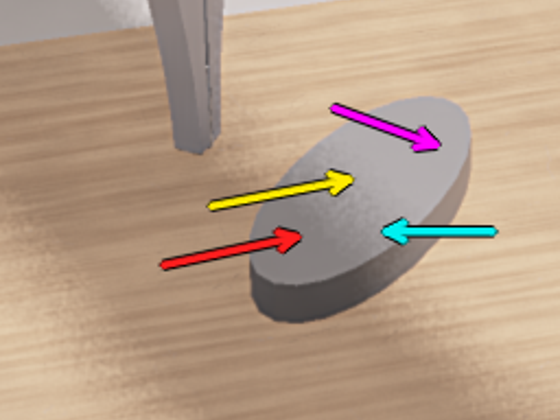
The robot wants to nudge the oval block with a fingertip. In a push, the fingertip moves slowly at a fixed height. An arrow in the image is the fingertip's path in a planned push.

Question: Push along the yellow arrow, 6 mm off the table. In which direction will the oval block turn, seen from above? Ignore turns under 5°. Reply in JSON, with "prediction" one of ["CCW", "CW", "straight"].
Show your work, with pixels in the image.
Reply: The push goes from [211, 206] to [348, 179].
In the image, it goes mostly right.
The center of mass is at [364, 203].
The push's line passes above the center of mass.
Pushing right, above the center of mass, turns it clockwise.
Answer: {"prediction": "CW"}
